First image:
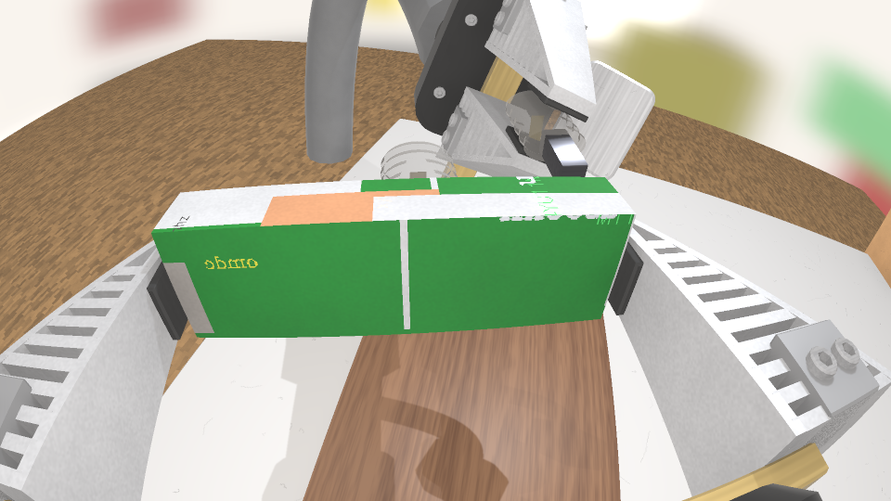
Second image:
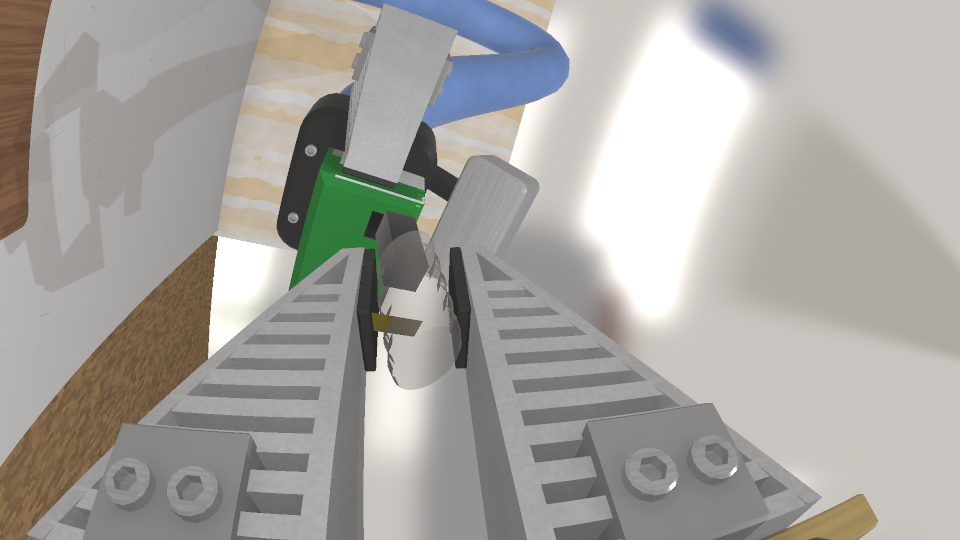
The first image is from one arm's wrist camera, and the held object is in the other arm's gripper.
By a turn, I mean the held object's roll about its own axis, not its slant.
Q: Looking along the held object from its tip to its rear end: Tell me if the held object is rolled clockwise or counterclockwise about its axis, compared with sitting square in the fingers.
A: counterclockwise

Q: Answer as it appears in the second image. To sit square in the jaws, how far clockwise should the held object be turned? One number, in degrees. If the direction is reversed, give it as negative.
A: -24

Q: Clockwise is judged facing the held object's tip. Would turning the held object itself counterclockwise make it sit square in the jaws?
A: no

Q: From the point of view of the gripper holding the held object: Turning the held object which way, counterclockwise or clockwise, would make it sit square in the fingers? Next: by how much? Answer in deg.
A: 24° counterclockwise
